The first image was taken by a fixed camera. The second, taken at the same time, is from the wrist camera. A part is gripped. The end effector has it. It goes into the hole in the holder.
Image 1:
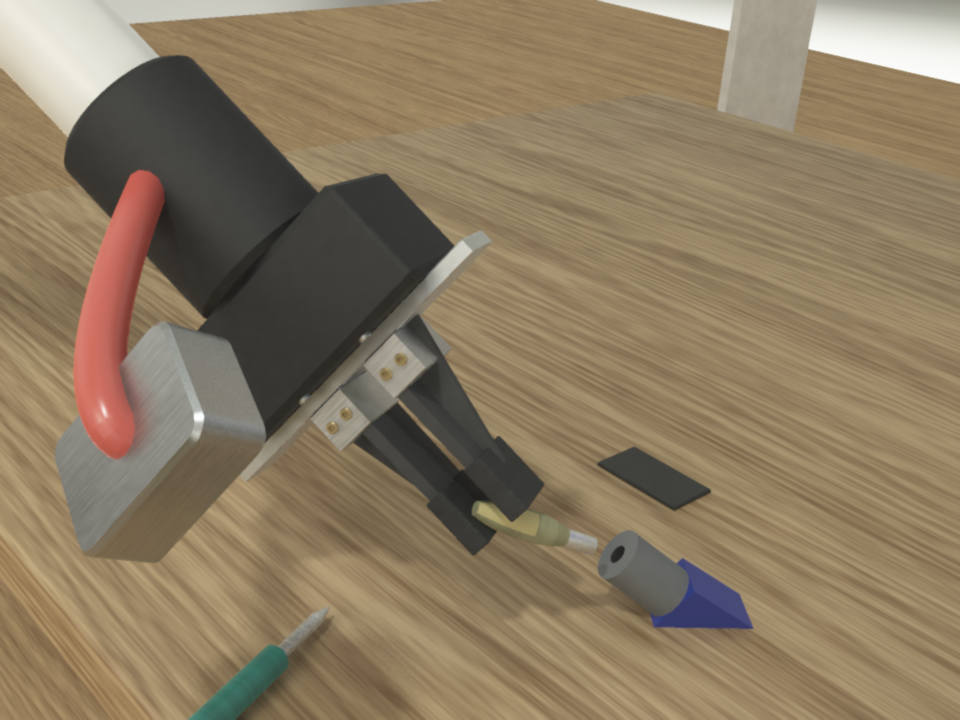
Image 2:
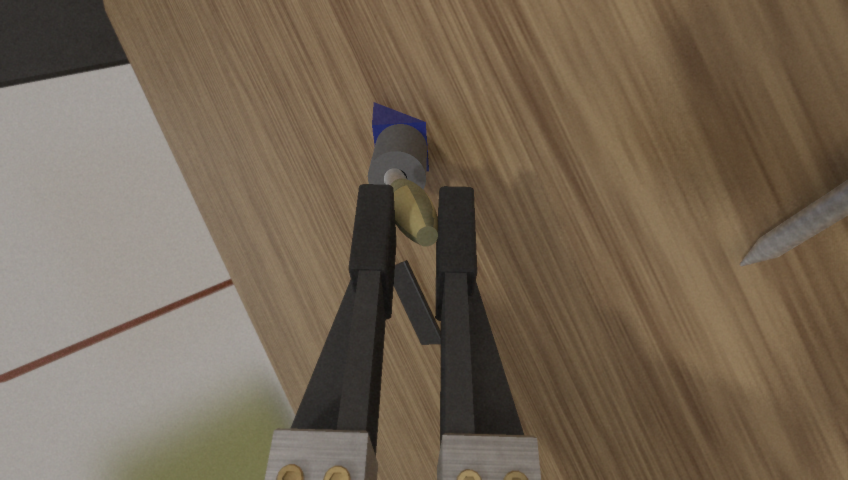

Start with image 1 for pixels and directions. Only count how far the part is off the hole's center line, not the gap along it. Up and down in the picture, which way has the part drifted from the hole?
Down
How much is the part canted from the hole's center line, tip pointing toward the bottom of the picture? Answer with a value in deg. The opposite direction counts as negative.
-16
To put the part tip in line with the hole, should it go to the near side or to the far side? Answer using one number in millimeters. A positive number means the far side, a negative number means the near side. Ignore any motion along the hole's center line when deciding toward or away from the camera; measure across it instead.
6
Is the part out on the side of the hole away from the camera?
No
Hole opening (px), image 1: (617, 554)
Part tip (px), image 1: (592, 546)
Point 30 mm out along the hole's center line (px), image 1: (561, 512)
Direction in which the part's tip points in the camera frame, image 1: [0.87, 0.33, 0.37]
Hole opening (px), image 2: (396, 178)
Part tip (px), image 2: (393, 178)
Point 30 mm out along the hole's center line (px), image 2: (390, 219)
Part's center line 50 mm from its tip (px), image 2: (426, 235)
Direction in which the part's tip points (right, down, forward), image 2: [-0.22, -0.40, 0.89]
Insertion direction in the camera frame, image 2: [0.02, -0.54, 0.84]
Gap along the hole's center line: 14 mm
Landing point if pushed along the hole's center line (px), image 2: (396, 160)
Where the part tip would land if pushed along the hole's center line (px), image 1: (619, 566)
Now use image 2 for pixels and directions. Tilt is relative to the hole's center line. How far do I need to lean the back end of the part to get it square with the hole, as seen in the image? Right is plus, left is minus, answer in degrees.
-12°
